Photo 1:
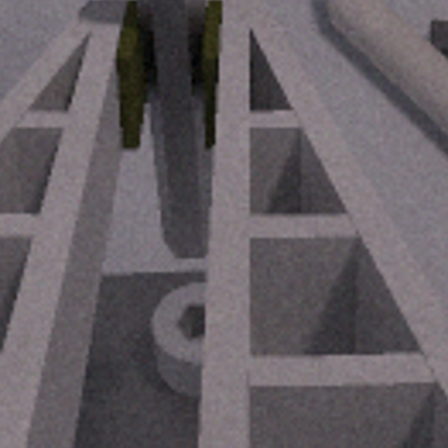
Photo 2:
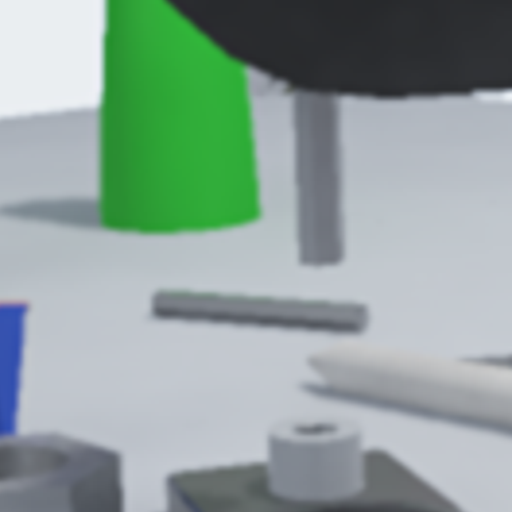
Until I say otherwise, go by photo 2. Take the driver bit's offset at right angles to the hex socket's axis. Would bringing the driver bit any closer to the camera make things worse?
Yes
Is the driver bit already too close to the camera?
Yes
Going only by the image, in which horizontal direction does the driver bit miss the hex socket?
Rightward
